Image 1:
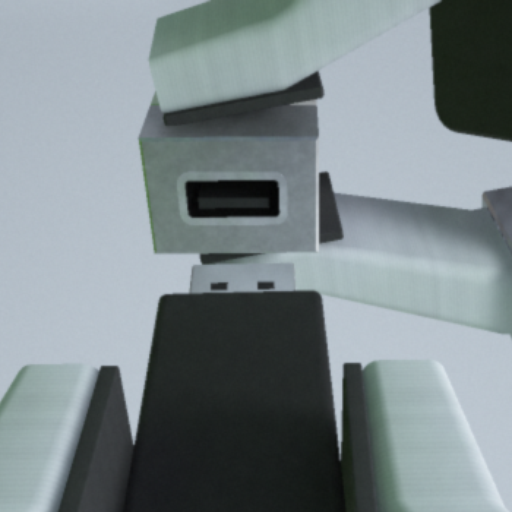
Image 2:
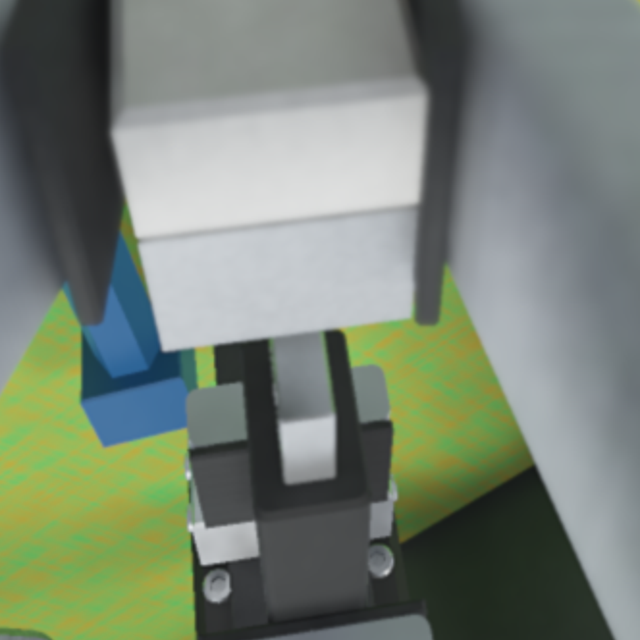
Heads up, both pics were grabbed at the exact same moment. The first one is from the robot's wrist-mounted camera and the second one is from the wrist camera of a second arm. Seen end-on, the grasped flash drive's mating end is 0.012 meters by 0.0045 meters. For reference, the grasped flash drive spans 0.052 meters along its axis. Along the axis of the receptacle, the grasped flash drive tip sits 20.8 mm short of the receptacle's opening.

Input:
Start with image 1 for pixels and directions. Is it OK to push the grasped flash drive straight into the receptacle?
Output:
Not yet. Shift the grasped flash drive 2 mm to the left and 1 mm toward the viewer. Then push it straight in.
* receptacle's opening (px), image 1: (232, 199)
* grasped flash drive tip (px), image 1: (244, 280)
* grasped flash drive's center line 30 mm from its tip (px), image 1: (240, 432)
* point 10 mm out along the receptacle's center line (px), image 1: (229, 230)
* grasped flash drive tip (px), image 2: (298, 350)
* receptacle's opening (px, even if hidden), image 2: (270, 186)
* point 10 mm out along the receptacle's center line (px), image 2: (275, 260)
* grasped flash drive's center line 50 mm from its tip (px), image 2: (310, 568)
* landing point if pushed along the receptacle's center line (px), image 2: (291, 211)
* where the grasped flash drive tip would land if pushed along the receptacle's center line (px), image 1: (250, 208)
